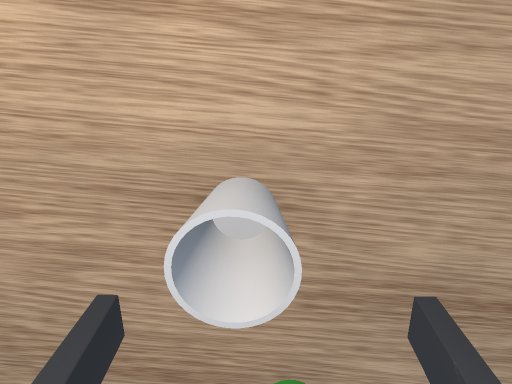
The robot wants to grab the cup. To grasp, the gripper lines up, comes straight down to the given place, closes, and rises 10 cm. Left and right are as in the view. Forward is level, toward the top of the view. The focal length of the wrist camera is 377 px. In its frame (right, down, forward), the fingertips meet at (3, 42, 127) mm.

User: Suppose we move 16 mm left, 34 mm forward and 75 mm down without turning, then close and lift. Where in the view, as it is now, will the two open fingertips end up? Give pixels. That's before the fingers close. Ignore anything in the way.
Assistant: (135, 158) and (332, 157)

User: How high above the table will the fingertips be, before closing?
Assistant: 47 mm

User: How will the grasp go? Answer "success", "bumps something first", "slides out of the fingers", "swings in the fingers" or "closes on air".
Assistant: closes on air

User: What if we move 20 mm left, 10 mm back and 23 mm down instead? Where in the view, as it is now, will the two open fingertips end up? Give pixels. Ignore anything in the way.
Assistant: (94, 297) and (334, 299)

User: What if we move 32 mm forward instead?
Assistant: (108, 230) and (426, 230)

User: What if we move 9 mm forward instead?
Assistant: (118, 294) and (414, 295)
